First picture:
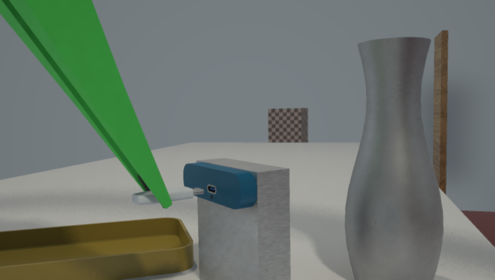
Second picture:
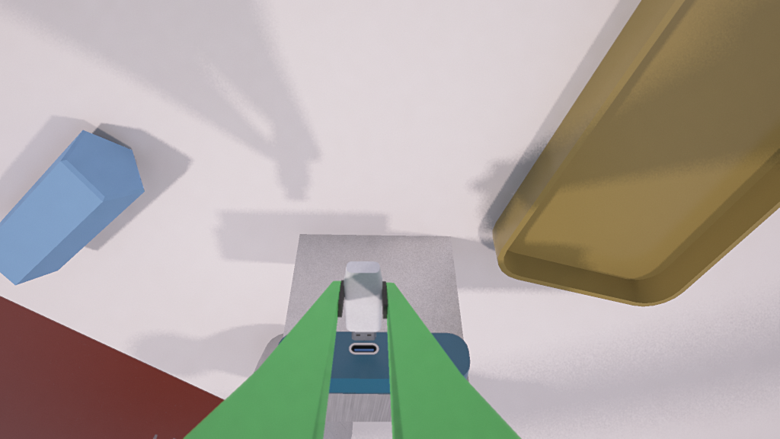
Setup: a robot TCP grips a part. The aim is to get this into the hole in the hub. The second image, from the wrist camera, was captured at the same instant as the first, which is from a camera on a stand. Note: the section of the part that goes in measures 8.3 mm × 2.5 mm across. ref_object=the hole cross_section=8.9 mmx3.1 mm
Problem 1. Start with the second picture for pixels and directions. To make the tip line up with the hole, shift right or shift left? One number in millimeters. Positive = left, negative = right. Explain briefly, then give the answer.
Tip at [363, 337], hole at [363, 348]
Gap along the axis ≈ 6.7 mm
Pushed straight in, it lands at [363, 348]
Its miss has a component of 0.0 px right
Scale that way ≈ 2.87 px/mm
Offset = 0.0 / 2.87 = 0.0 mm
=> 0.0
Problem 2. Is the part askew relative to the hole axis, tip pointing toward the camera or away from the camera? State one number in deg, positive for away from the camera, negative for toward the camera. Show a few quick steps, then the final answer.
If it were straight, the part would be seen about 34° from end-on
It's seen about 34° from end-on
Its tail end leans 34 - 34 = 0°
=> 0
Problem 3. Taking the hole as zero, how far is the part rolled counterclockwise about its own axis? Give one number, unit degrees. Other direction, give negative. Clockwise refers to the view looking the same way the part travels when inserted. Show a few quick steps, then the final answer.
Across its tip, its midline runs from [351, 337] to [375, 337]
Matched to the hole, that would run from [351, 337] to [375, 337]
So it's rolled about 0°
=> 0
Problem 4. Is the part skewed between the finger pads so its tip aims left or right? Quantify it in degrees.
Right, 2°
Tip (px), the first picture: [200, 190]
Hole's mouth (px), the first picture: [211, 189]
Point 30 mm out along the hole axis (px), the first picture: [160, 195]
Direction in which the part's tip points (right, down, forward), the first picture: [0.84, -0.05, 0.55]
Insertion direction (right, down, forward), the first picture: [0.84, -0.05, 0.55]
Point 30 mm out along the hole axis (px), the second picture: [363, 294]
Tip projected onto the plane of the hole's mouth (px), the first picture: [211, 189]
